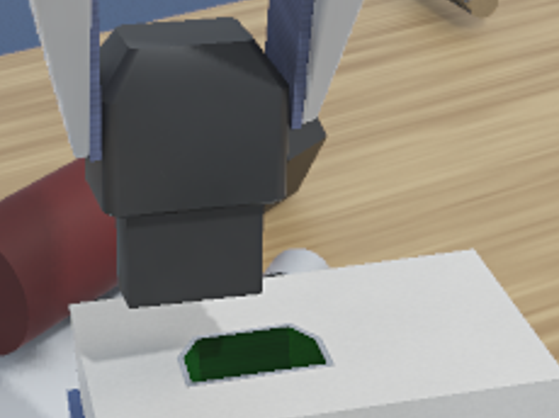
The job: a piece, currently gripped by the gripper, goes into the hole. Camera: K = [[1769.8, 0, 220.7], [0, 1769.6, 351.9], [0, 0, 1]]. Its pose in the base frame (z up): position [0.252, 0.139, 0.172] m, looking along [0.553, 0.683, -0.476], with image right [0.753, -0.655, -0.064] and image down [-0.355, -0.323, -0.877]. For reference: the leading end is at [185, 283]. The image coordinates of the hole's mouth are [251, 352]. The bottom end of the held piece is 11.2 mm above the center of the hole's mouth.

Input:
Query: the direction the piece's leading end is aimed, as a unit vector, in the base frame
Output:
[-0.06, 0.04, -1.00]

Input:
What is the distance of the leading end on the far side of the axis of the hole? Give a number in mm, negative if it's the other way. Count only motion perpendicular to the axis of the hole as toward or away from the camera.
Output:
+0.9

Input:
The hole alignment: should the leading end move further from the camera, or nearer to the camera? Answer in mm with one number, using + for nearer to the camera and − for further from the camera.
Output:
+0.9

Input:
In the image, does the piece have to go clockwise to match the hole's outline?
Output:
Yes.

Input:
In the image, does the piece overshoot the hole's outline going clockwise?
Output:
No.

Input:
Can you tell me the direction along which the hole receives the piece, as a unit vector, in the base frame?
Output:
[0.00, 0.00, -1.00]

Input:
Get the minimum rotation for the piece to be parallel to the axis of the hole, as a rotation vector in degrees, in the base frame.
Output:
[-2, -3, 0]
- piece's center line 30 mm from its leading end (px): [184, 77]
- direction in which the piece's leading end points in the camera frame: [0.00, 0.88, 0.47]
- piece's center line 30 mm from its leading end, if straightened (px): [168, 78]
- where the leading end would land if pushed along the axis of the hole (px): [191, 354]
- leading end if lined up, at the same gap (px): [246, 281]
